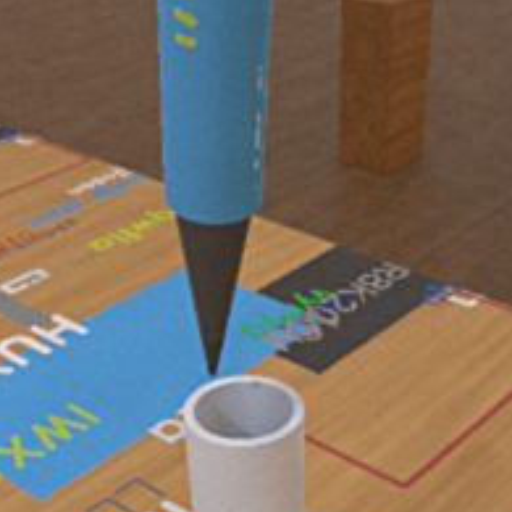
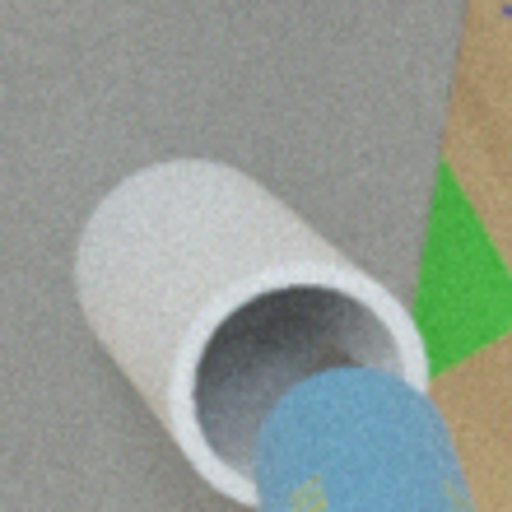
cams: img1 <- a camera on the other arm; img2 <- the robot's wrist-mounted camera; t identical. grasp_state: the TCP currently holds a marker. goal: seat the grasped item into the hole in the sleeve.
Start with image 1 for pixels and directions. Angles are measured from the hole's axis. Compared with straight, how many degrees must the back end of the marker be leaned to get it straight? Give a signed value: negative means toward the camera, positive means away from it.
+8.4°
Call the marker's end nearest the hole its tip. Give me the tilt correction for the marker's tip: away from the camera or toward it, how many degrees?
Toward the camera, 8.4°
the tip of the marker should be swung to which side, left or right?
right
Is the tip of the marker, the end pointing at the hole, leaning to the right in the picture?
No
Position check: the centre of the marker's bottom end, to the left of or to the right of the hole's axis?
Left
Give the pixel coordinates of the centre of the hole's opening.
(243, 409)
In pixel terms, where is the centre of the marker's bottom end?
(212, 373)
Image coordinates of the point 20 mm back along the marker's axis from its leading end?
(213, 259)
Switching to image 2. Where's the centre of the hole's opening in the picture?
(298, 388)
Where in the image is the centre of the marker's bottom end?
(327, 350)
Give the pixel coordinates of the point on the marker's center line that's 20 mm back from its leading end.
(344, 423)
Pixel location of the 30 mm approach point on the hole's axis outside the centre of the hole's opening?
(394, 489)
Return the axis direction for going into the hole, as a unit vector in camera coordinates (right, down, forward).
[0.02, -0.27, 0.96]
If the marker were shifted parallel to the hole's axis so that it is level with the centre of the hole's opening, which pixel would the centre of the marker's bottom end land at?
(305, 329)
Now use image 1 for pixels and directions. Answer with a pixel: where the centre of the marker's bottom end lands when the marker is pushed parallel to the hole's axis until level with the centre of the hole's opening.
(215, 413)
